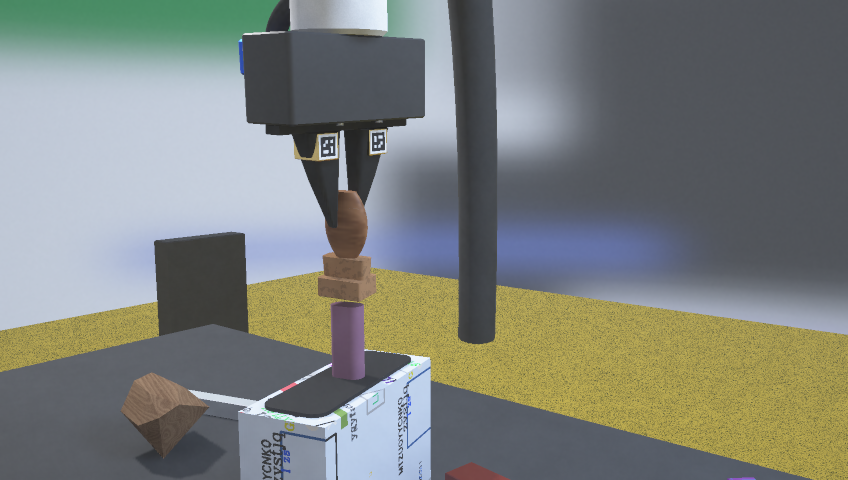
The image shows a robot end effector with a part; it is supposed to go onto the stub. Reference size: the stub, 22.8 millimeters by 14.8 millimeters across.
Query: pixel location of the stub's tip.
x=347, y=304

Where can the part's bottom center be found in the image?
x=347, y=293

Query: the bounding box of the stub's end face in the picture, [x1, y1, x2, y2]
[330, 301, 363, 307]

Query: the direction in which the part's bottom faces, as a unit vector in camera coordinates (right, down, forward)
[-0.01, 0.97, 0.23]

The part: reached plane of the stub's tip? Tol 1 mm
No

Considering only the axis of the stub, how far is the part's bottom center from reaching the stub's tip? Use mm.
7 mm

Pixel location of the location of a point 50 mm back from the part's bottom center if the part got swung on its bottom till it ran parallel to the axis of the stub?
x=346, y=220

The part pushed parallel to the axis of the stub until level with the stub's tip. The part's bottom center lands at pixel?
x=347, y=304

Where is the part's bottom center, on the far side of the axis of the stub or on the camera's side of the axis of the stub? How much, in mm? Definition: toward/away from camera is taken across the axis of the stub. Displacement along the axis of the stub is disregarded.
Hard to tell from this view: probably between 11 mm to the camera's side and 2 mm to the far side. I'd look again from closer, or from another side.

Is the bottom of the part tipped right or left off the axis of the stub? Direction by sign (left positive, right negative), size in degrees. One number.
0

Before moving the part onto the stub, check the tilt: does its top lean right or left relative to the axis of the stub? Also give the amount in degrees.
0°

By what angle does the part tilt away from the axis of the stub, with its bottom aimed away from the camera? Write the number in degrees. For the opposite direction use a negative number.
6

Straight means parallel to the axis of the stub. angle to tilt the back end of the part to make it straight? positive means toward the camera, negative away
-6°

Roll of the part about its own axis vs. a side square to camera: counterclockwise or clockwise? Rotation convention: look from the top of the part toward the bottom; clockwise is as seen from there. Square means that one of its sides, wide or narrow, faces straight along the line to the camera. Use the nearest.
Clockwise

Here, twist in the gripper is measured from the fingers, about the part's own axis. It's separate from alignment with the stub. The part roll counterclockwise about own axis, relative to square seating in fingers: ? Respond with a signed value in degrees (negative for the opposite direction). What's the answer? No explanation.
16
